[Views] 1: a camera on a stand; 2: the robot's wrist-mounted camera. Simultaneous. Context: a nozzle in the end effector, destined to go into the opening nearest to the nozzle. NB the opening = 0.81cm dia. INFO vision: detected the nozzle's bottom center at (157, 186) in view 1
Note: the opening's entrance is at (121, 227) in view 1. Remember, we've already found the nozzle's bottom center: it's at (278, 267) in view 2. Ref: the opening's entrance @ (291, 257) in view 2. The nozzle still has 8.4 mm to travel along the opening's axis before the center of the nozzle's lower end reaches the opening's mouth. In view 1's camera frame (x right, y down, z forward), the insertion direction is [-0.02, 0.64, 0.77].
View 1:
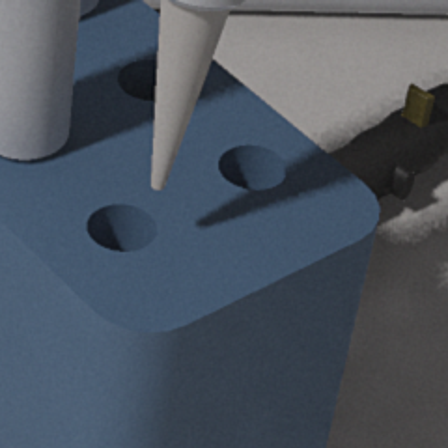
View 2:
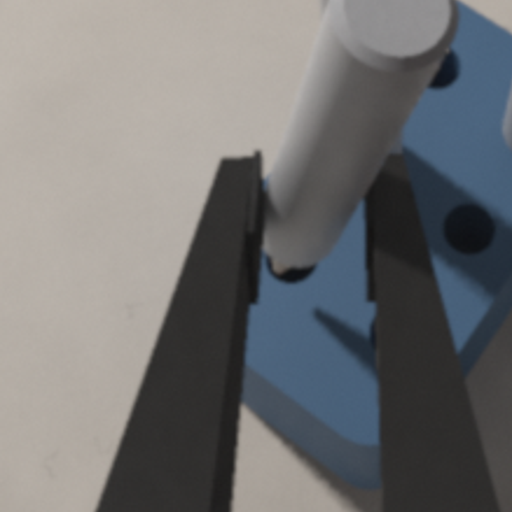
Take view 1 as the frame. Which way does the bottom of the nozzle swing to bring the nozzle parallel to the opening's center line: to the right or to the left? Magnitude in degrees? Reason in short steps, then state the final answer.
Bottom at (157, 186)
20 mm back along its center line: (191, 24)
If it were straight, that would be at (176, 38)
The difference has a component of 13.0 px to the right
At about 9.61 px/mm, that's 13.0 / 9.61 = 1.4 mm
Its tail end leans asin(1.4 / 20) = 4° that way, so its bottom points to the left
So: 4 degrees right
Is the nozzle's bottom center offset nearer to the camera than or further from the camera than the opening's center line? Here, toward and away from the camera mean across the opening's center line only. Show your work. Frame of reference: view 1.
View 1: bottom at (157, 186), opening at (121, 227)
View 2: bottom at (278, 267), opening at (291, 257)
Let g be the gap along the axis, d the offset away from view 1's camera, and s the offset to the right in view 1
s ≈ 3.5 mm
In view 1 it looks 4.9 mm out along the axis: 0.75 g + 0.66 d - 0.01 s = 4.9
In view 2 it looks -2.1 mm across the axis (right is positive): 1.0 d = -2.1
Solving: g = 8.4 mm, d = -2.1 mm
So: Nearer
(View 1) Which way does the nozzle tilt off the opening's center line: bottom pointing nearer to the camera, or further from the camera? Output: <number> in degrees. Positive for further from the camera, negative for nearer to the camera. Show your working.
If it were straight, the nozzle would be seen about 50° from end-on
It's seen about 59° from end-on
Its tail end leans 59 - 50 = 9° further from the camera, so its bottom points nearer to the camera
So: -9
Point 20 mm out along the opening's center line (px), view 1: (137, 87)
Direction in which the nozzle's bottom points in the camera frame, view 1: [-0.11, 0.74, 0.67]
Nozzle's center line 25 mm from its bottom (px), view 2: (298, 224)
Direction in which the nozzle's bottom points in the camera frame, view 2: [-0.16, 0.43, 0.89]
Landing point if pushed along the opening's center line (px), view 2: (282, 282)
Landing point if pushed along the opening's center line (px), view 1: (150, 243)
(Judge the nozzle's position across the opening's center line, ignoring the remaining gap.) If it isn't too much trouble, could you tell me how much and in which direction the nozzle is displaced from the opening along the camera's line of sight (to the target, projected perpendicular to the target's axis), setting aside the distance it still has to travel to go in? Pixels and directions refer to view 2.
3.4 mm toward the camera
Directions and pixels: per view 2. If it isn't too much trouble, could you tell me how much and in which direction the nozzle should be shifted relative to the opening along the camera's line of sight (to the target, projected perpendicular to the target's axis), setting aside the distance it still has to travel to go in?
3.4 mm away from the camera
